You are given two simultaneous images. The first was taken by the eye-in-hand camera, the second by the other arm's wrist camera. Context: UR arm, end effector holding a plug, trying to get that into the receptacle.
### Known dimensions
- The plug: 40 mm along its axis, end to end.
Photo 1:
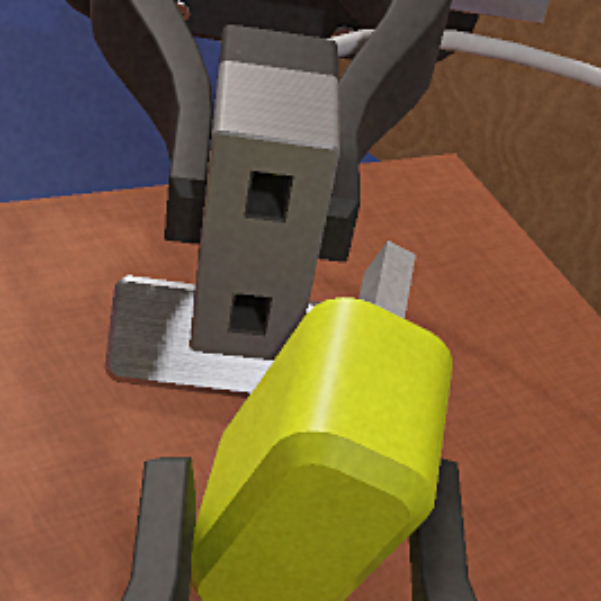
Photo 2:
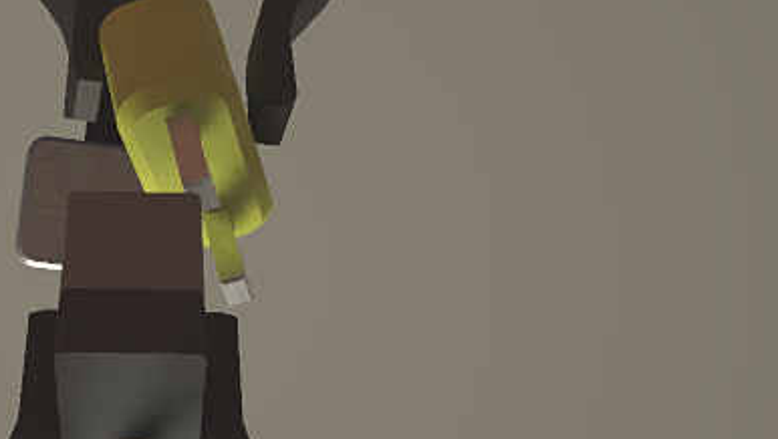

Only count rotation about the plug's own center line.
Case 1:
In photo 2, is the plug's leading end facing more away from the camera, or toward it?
toward
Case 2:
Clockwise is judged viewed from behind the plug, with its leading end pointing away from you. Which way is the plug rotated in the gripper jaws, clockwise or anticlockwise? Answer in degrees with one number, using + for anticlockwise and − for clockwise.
-26
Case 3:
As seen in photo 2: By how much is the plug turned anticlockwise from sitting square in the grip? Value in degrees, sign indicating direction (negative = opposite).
26
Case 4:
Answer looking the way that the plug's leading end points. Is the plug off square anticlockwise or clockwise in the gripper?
clockwise
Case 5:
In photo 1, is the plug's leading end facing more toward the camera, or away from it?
away
